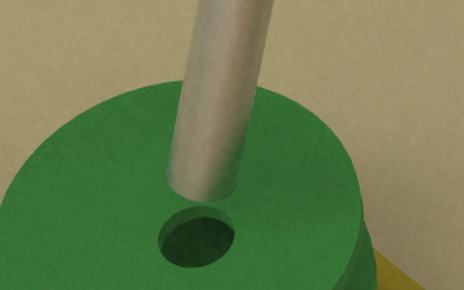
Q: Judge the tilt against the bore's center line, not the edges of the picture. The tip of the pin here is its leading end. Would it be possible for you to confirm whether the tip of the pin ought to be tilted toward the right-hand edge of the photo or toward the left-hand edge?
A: It ought to be tilted toward the right-hand edge.
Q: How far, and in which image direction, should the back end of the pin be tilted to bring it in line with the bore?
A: 21° to the left
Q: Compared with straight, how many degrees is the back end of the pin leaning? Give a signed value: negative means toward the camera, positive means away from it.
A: +7°
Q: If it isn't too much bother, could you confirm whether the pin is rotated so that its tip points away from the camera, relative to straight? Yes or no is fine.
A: No
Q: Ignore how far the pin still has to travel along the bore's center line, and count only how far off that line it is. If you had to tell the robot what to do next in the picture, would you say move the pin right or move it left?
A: I'd say move it left.
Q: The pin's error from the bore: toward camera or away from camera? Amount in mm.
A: Away from camera, 2.6 mm.
